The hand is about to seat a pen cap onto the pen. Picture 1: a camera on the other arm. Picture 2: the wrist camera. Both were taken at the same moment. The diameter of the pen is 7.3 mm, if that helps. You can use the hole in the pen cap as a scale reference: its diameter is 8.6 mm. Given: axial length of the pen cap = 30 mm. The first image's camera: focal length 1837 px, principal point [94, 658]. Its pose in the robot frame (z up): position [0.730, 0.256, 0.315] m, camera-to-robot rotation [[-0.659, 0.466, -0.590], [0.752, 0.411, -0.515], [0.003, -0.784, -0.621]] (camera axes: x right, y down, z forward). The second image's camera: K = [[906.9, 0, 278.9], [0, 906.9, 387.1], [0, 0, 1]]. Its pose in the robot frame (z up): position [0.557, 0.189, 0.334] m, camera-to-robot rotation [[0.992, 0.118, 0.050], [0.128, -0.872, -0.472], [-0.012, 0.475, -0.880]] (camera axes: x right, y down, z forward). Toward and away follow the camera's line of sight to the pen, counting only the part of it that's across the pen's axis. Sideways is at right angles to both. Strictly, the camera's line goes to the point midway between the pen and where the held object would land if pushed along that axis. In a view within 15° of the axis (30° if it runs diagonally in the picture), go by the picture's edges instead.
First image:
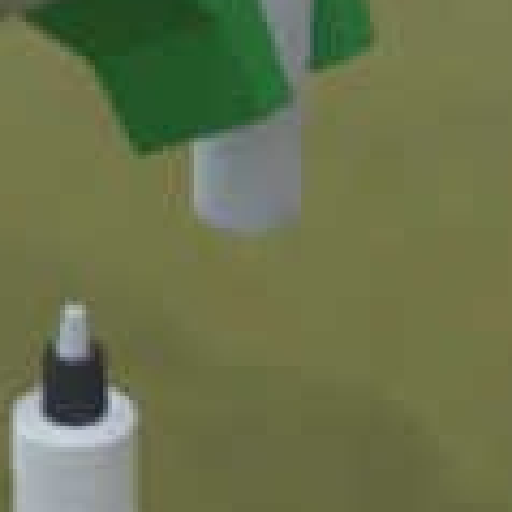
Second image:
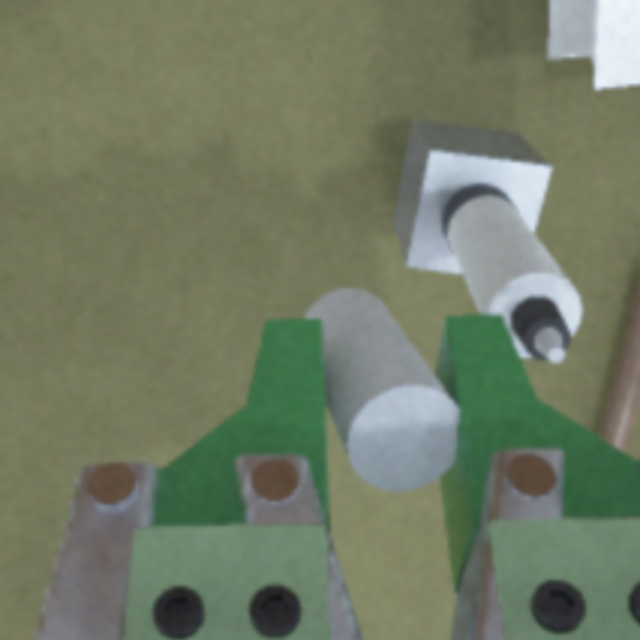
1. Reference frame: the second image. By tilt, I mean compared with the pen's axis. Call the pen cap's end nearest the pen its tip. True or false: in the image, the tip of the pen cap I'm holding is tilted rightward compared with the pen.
False

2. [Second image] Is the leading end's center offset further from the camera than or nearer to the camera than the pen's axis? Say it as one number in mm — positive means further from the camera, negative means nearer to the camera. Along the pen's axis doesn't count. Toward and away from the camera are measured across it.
-15.0

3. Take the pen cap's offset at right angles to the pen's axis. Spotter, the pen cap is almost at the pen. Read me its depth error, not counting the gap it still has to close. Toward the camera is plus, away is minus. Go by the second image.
+15.0 mm

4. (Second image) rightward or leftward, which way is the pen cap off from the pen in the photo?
leftward

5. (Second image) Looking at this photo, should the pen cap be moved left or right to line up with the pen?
It should be moved right.
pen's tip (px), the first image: [74, 310]
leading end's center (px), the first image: [247, 205]
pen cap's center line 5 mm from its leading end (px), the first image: [248, 166]
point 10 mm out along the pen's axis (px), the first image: [73, 222]
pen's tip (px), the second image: [556, 355]
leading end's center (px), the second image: [345, 331]
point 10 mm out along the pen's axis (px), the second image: [576, 390]
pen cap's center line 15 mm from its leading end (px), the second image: [372, 379]
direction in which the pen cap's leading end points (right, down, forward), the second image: [-0.14, -0.42, 0.90]
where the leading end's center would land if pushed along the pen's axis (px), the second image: [345, 324]
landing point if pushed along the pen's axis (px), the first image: [246, 222]
